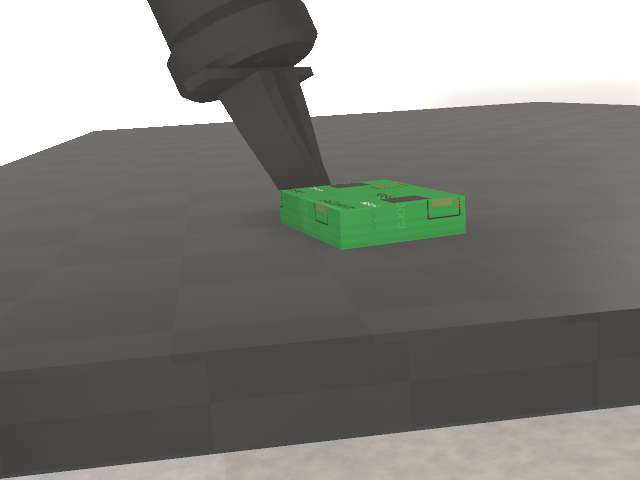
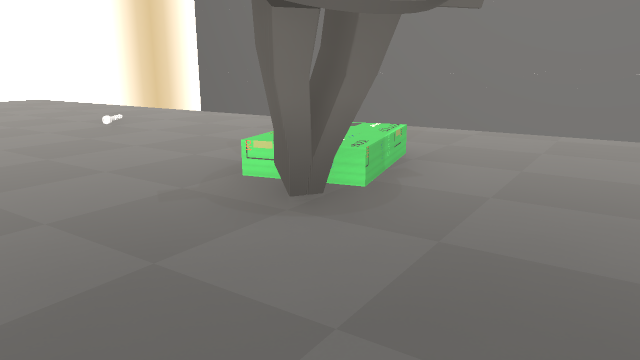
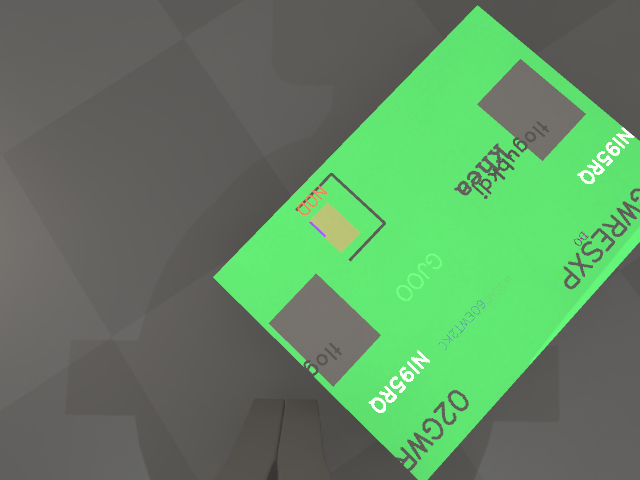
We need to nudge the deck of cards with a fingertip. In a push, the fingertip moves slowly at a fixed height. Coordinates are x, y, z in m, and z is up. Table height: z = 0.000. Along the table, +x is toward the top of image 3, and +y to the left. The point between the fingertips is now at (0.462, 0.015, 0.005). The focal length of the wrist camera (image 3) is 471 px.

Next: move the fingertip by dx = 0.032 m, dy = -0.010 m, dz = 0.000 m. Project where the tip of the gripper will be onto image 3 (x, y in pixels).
(329, 298)

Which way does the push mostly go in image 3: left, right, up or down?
up

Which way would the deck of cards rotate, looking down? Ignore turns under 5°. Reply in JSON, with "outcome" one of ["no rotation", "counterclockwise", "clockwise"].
{"outcome": "clockwise"}
